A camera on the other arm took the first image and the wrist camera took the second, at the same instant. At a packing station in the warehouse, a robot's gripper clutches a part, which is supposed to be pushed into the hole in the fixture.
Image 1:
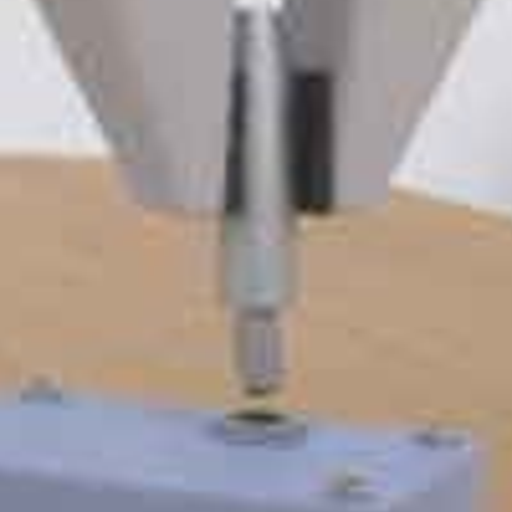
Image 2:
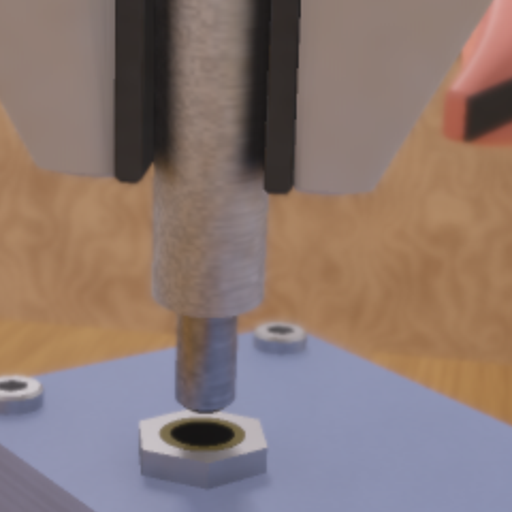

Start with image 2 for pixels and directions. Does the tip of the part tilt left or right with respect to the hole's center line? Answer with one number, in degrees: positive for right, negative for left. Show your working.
Tip at [204, 403]
30 mm back along its center line: [214, 85]
If it were straight, that would be at [217, 76]
The difference has a component of 2.8 px left
At about 11.98 px/mm, that's 2.8 / 11.98 = 0.2 mm
Its back end leans asin(0.2 / 30) = 0° that way
Answer: 0
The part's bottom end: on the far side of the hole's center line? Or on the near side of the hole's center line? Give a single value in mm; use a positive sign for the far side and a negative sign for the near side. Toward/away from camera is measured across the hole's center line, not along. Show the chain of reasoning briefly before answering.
Image 2: tip at [204, 403], hole at [202, 434]
Image 1: tip at [259, 394], hole at [259, 417]
Let g be the gap along the axis, d the offset away from image 2's camera, and s the offset to the right in image 2
s ≈ 0.1 mm
In image 2 it looks 2.7 mm out along the axis: 0.92 g + 0.39 d = 2.7
In image 1 it looks 2.9 mm out along the axis: 0.98 g - 0.17 d - 0.11 s = 2.9
Solving: g = 3.0 mm, d = -0.1 mm
Answer: -0.1
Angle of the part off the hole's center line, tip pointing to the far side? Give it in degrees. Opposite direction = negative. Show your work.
If it were straight, the part would be seen about 68° from end-on
It's seen about 61° from end-on
Its back end leans 68 - 61 = 7° to the near side, so its tip points to the far side
Answer: 7
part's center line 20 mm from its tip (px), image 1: [256, 234]
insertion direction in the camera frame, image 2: [-0.07, 0.96, 0.28]
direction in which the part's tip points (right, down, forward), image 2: [-0.08, 0.92, 0.39]
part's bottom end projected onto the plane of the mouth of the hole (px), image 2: [203, 434]
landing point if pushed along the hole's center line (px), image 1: [258, 417]
